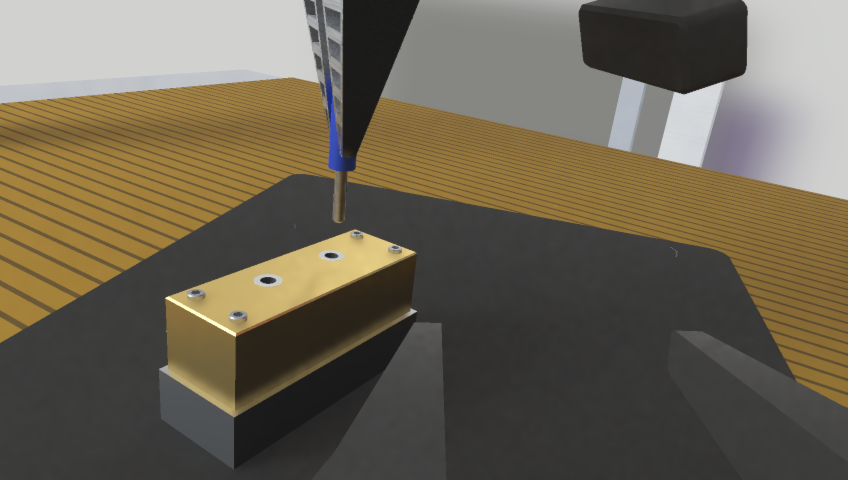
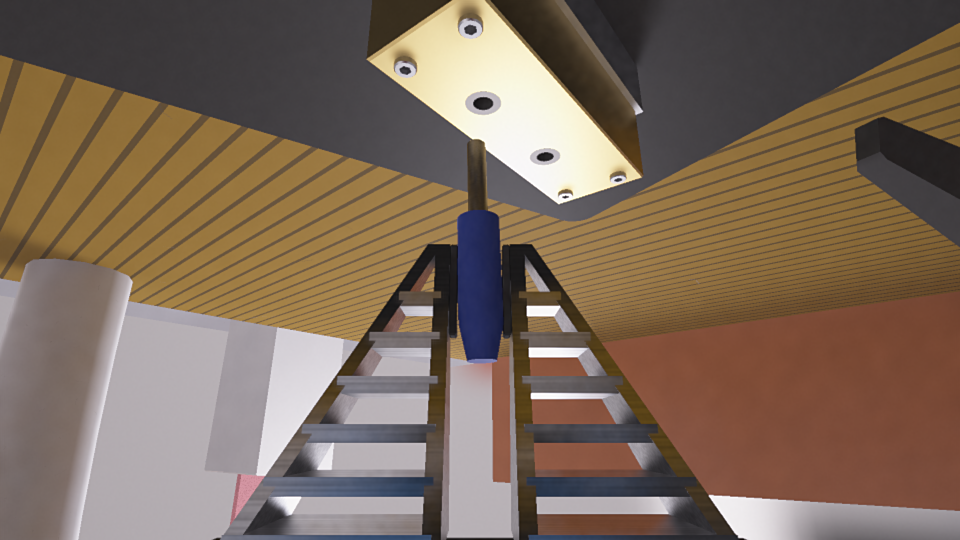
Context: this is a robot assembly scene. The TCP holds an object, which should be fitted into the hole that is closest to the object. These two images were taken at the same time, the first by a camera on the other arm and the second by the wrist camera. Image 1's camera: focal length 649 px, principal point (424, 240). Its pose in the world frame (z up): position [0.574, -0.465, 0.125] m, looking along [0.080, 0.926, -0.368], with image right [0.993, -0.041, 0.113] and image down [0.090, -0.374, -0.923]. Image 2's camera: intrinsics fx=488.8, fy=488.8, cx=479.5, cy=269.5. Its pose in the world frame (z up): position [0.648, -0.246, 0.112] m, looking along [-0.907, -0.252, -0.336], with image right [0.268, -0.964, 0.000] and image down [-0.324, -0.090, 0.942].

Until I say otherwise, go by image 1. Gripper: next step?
Move the object 1.4 mm to the left and 1.9 mm nearer to the camera. Then slide it straight in.

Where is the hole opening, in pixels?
(331, 255)

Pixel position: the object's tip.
(338, 221)

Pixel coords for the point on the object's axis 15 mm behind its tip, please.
(341, 176)

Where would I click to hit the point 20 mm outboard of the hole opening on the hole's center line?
(335, 197)

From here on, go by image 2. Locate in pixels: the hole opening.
(483, 103)

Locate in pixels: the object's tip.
(476, 142)

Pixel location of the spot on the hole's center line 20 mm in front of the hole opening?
(483, 182)

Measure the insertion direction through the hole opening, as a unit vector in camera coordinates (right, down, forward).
[0.00, -0.94, 0.34]

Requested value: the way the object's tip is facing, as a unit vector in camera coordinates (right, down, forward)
[-0.03, -0.94, 0.33]

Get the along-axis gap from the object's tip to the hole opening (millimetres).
11.4 mm

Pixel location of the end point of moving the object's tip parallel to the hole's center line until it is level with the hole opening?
(476, 98)

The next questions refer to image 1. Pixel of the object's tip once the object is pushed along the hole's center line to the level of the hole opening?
(336, 253)

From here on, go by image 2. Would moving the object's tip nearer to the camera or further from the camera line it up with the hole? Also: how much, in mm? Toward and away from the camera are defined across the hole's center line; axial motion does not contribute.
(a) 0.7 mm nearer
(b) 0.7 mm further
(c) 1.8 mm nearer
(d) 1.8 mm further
d

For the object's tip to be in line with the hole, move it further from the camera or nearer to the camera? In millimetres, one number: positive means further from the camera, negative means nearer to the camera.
+1.8
